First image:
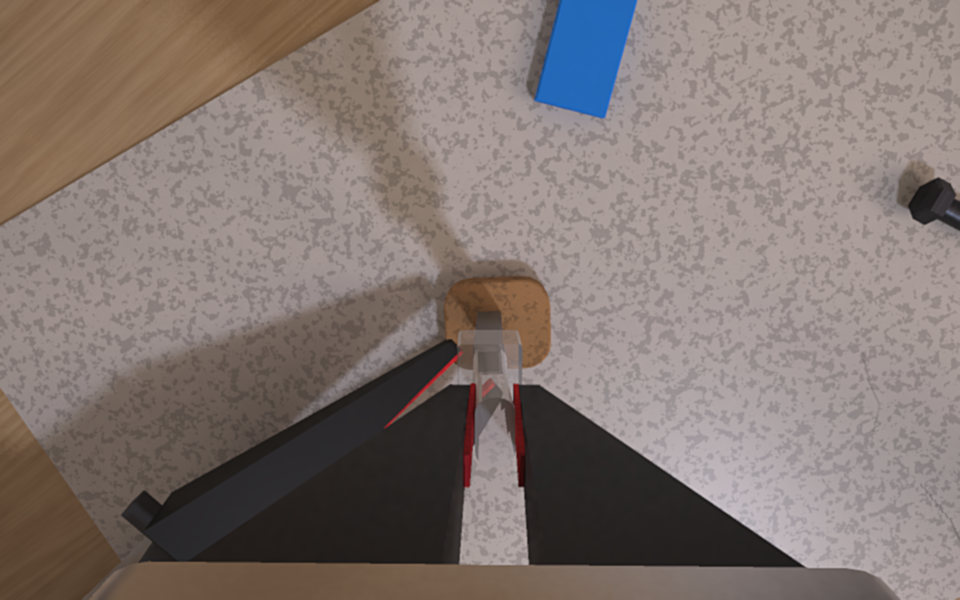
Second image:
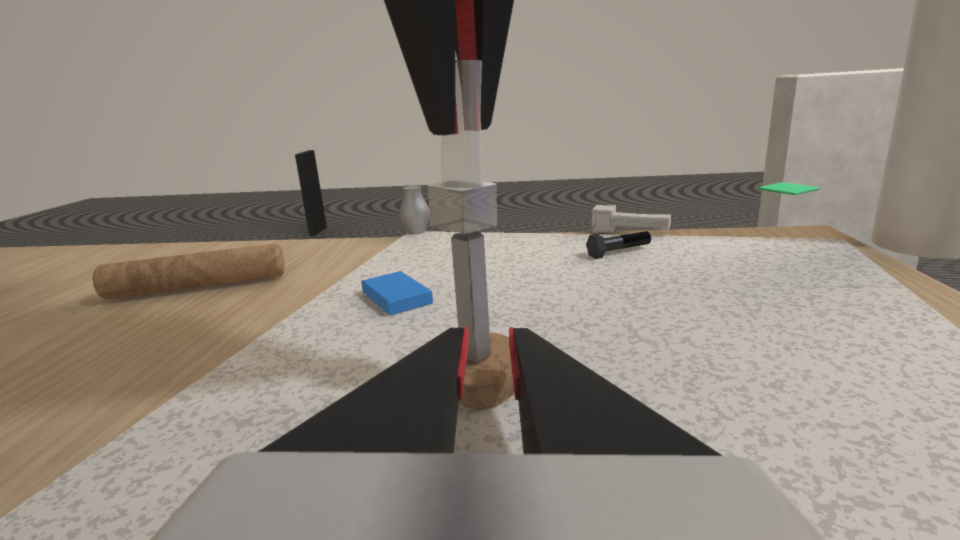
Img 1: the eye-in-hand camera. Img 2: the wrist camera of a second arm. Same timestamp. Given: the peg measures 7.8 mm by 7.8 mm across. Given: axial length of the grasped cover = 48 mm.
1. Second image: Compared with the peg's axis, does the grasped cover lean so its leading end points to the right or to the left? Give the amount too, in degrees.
Left, 2°
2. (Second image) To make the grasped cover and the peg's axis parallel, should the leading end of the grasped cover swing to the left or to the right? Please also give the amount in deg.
Right, 2°
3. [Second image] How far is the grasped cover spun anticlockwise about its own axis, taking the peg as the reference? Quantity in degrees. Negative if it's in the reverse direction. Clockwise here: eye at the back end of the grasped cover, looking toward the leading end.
-2
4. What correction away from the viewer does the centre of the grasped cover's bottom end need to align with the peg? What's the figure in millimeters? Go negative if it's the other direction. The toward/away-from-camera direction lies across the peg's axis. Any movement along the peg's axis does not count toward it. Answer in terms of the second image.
-1
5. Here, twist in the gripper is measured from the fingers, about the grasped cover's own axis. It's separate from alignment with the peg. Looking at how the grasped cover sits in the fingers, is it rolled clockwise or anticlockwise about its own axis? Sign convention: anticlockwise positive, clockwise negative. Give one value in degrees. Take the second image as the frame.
0
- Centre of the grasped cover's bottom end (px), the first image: (488, 358)
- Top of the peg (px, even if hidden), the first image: (488, 361)
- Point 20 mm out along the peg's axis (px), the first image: (487, 385)
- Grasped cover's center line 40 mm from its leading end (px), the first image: (493, 417)
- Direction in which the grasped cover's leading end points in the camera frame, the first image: [-0.02, -0.22, 0.97]
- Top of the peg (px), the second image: (467, 233)
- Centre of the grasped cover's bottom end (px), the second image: (463, 225)
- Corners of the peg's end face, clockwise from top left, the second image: (453, 234), (466, 229), (480, 232), (467, 236)
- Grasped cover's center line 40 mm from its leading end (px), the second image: (459, 91)
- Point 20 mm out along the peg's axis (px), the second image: (462, 168)
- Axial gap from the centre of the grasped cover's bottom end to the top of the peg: 2 mm
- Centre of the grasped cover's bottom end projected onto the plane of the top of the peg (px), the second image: (464, 232)
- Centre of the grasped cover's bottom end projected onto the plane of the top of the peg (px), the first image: (488, 356)
